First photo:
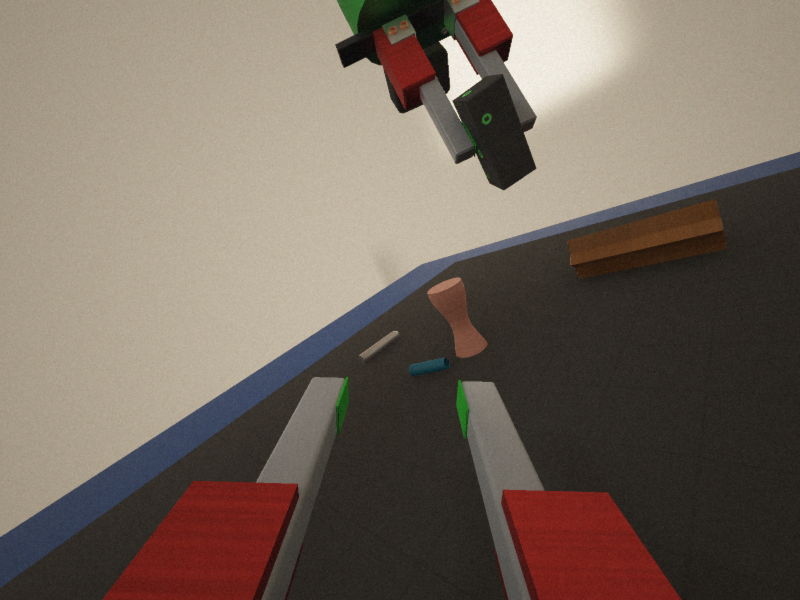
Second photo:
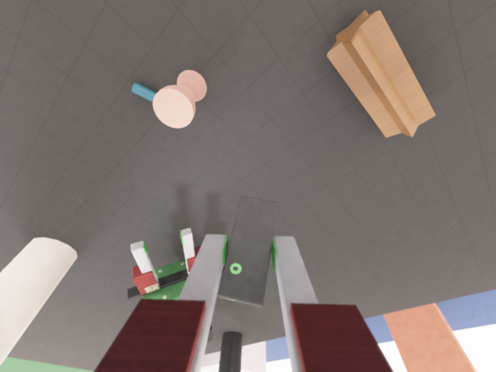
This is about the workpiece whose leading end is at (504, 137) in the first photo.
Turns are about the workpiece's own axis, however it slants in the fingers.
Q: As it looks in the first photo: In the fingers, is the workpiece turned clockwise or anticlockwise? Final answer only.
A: anticlockwise
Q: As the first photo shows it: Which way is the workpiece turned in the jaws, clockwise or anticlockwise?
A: anticlockwise
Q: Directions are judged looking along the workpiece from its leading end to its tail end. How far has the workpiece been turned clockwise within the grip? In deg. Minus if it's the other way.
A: -10
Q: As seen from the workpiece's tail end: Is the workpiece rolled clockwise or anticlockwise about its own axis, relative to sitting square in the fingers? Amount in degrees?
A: 10° clockwise
